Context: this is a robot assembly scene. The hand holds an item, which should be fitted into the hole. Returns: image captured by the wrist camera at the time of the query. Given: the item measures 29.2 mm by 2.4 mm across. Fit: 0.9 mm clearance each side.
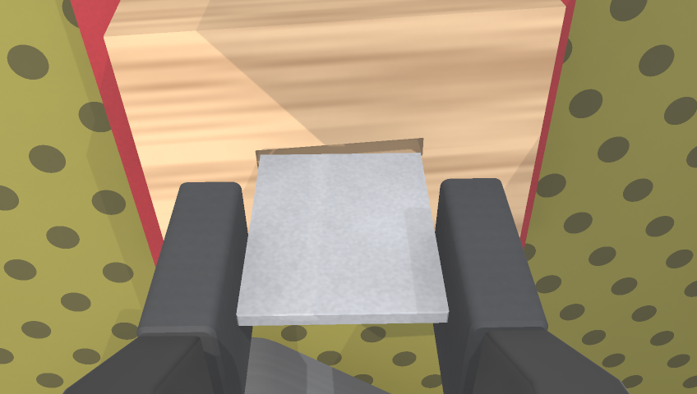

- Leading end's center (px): [340, 158]
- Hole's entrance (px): [340, 153]
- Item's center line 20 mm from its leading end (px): [341, 233]
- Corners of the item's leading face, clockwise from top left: [260, 154], [420, 152], [419, 162], [261, 164]
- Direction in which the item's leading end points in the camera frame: [-0.02, -0.64, 0.77]
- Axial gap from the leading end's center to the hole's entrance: 0.0012 m
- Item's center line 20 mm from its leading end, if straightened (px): [350, 232]
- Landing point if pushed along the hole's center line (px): [340, 154]
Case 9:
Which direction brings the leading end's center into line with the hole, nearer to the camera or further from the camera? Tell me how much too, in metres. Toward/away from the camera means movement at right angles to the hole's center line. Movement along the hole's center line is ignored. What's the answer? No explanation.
Nearer, 0.0003 m
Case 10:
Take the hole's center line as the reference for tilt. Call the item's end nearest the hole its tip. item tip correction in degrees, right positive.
-4
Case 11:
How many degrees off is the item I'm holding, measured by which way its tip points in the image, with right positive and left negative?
4°
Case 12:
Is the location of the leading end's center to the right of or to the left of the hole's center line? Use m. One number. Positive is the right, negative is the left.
-0.0001
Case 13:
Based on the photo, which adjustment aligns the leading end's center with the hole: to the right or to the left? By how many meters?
Right, 0.0001 m
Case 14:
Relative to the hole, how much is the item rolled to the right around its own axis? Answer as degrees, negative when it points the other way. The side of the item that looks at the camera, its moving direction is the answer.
1
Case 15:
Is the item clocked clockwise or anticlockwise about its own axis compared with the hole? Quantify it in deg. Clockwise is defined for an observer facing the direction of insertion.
Clockwise, 1°
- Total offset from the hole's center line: 0.0003 m
